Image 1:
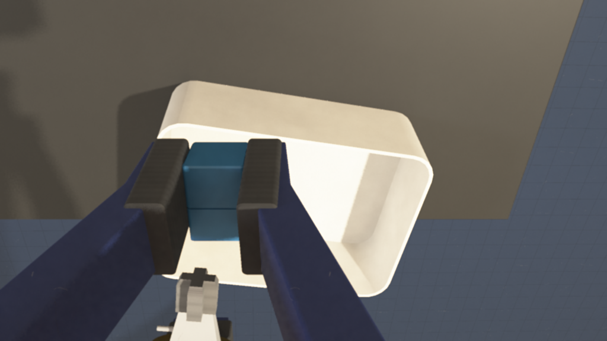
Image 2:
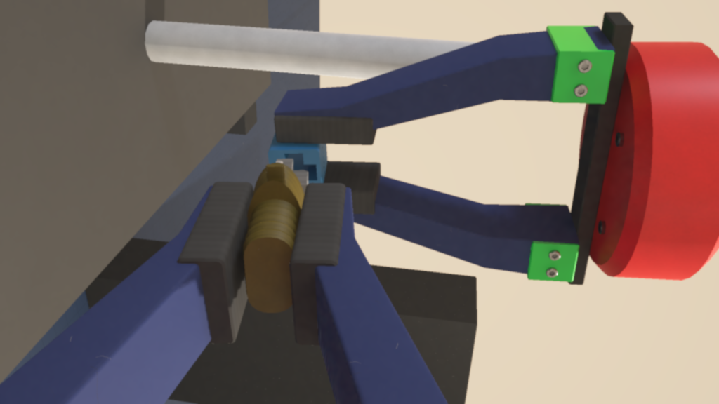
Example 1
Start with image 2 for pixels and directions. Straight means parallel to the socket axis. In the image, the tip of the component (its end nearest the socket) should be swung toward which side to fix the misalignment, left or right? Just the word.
right
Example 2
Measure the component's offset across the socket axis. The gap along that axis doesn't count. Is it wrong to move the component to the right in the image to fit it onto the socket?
No
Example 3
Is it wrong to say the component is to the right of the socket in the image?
Yes
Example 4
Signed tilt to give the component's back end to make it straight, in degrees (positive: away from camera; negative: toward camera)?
+8°
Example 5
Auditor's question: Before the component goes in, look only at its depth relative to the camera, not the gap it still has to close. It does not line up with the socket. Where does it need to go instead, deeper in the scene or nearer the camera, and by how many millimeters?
Deeper in the scene, 9.6 mm
